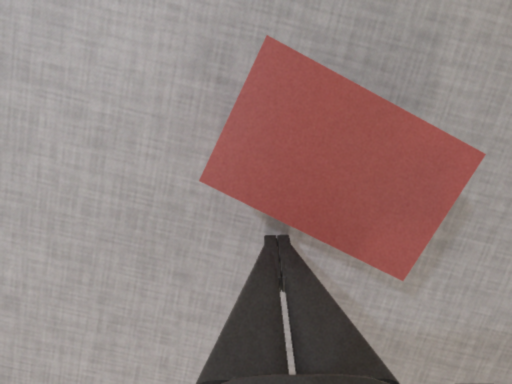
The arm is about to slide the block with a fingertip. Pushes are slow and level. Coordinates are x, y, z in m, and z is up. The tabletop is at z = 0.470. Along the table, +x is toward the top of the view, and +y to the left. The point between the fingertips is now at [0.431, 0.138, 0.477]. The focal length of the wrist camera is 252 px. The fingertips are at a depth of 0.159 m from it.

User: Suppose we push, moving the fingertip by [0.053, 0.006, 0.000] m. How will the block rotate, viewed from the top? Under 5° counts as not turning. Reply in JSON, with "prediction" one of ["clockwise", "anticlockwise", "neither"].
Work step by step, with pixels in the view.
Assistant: The push goes from [276, 241] to [268, 156].
In the view, it goes mostly up.
The center of mass is at [324, 164]. Projected to the push's height, it's at [316, 162].
The push's line passes left of the center of mass.
Pushing up, left of the center of mass, turns it clockwise.
Answer: {"prediction": "clockwise"}

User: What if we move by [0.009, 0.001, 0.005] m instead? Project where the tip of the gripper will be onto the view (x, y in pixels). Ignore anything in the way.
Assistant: [275, 230]

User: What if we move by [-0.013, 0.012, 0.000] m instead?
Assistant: [258, 260]

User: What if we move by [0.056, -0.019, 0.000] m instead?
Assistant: [310, 151]

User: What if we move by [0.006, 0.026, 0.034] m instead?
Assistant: [229, 255]

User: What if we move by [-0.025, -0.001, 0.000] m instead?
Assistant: [278, 278]
